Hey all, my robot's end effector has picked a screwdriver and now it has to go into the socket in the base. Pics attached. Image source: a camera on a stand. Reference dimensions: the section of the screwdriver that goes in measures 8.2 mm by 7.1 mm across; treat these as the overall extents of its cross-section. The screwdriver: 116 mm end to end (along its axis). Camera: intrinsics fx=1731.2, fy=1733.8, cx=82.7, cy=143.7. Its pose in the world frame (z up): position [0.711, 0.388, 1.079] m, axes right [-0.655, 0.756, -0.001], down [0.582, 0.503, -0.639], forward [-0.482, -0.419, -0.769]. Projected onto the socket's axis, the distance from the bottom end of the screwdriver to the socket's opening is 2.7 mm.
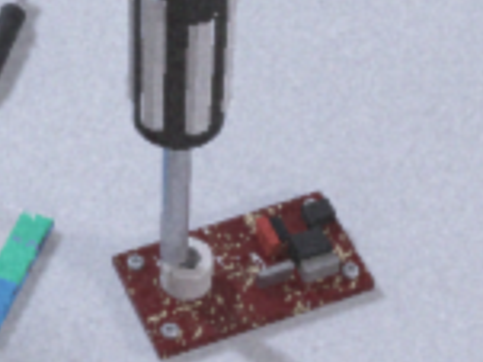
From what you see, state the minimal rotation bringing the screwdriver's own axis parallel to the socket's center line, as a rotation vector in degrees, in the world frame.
[-3, 1, 0]
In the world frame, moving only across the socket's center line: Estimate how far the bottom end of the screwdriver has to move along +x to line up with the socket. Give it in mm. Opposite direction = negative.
-4
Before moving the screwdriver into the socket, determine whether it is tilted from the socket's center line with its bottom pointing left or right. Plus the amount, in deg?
right, 1°
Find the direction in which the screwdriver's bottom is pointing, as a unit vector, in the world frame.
[0.03, 0.04, -1.00]
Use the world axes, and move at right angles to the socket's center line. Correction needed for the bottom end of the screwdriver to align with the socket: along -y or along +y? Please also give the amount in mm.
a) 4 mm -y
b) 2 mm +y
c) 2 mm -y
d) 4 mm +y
b
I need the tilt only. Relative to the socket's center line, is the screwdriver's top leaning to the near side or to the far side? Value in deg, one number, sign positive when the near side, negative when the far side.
-3
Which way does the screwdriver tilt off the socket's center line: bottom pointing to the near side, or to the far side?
near side
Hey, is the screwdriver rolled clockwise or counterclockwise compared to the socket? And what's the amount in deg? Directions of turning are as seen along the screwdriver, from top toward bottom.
Unclear from this view: probably between 13° clockwise and 21° counterclockwise. A closer look or another angle would help.
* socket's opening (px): [187, 257]
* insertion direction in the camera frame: [0.00, 0.64, 0.77]
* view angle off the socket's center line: 36°
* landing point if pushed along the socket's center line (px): [173, 262]
